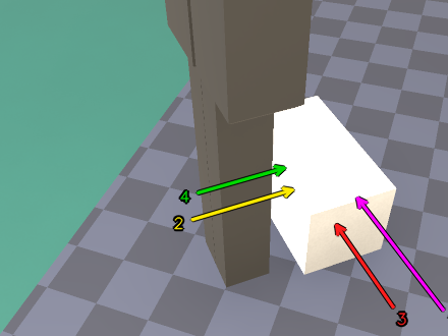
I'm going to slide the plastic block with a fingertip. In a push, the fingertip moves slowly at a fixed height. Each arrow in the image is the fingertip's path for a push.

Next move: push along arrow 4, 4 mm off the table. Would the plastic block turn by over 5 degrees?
Yes.
